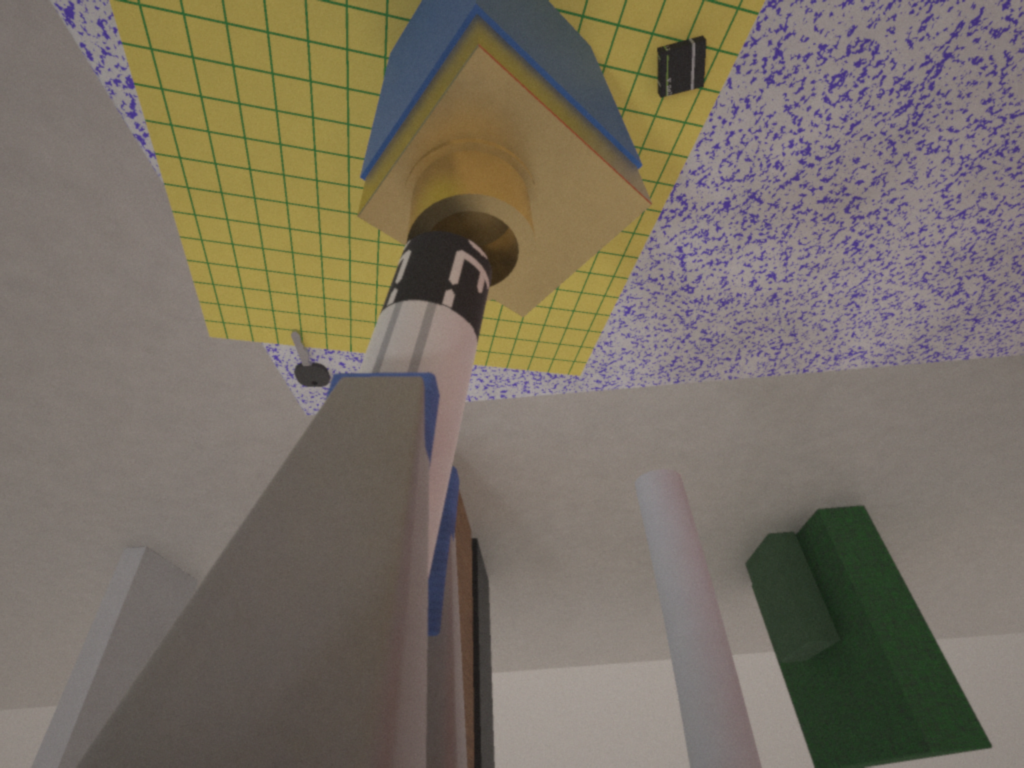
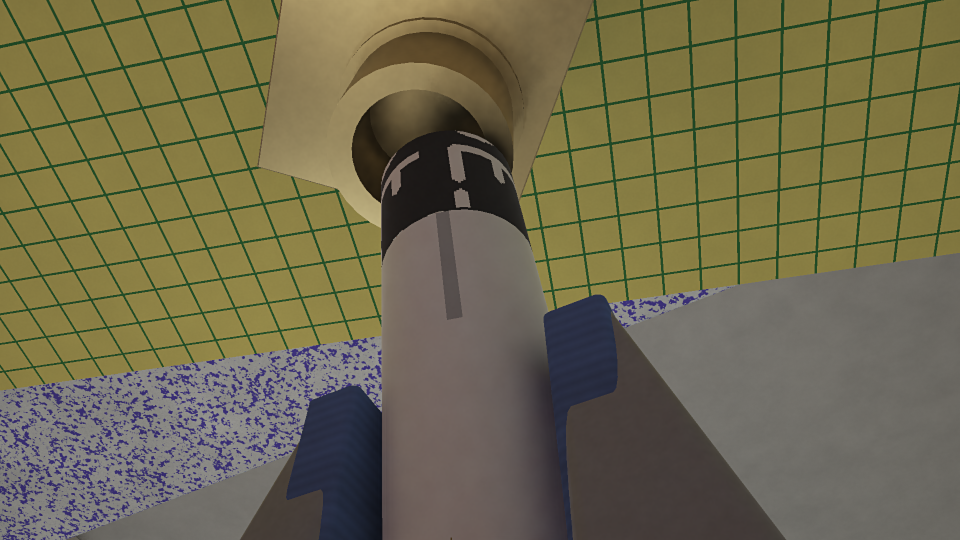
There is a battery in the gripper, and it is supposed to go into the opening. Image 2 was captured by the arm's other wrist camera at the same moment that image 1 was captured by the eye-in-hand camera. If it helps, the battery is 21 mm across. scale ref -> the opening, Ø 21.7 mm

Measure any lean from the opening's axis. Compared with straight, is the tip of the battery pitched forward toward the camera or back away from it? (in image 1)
The tip is pitched forward toward the camera.

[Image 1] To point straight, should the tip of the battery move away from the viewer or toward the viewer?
away

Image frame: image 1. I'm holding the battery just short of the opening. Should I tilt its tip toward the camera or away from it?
Away from the camera.

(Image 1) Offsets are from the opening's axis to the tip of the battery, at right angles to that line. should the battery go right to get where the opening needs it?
yes

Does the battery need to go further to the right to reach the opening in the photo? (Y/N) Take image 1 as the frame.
Y

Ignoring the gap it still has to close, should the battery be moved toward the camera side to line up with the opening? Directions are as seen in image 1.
Yes

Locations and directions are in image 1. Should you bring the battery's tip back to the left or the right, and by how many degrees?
The left, 10°

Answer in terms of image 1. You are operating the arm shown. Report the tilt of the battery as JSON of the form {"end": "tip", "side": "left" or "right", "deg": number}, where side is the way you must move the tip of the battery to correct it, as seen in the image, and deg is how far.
{"end": "tip", "side": "left", "deg": 10}
